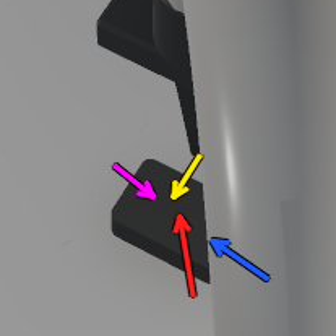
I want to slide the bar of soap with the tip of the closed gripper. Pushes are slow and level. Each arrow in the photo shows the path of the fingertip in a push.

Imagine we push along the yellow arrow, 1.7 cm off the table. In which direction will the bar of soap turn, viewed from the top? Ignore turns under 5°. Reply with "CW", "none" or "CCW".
CCW
